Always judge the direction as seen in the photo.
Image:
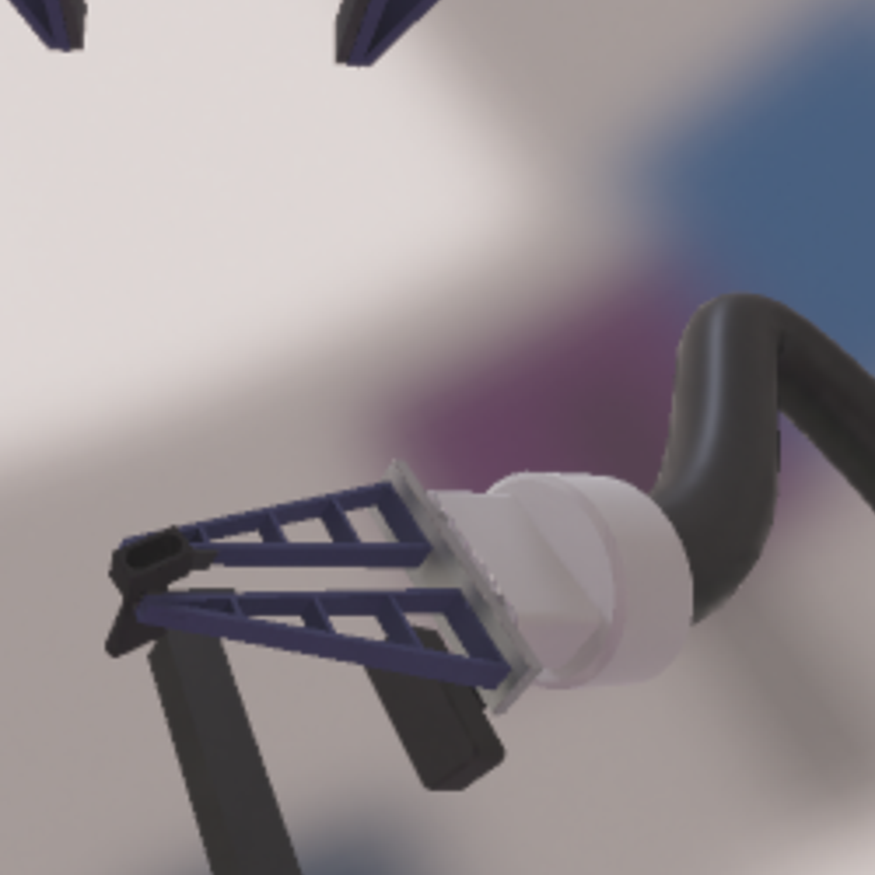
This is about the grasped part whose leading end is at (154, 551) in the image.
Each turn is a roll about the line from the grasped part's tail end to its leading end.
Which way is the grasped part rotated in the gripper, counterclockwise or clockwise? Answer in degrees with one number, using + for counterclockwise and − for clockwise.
13
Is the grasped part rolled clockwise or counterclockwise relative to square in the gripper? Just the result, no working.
Counterclockwise
